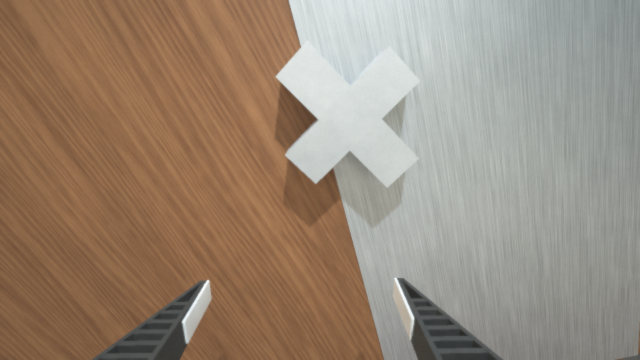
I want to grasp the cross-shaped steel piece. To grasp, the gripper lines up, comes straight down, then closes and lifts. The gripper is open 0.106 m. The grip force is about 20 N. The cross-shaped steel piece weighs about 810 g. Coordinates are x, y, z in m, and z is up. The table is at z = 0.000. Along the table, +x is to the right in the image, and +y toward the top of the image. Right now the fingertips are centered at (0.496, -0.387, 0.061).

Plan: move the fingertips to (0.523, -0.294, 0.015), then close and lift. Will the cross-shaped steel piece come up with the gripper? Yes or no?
Yes

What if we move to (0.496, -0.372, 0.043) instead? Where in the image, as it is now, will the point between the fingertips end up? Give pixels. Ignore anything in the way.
(303, 249)

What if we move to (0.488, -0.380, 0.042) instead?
(290, 260)
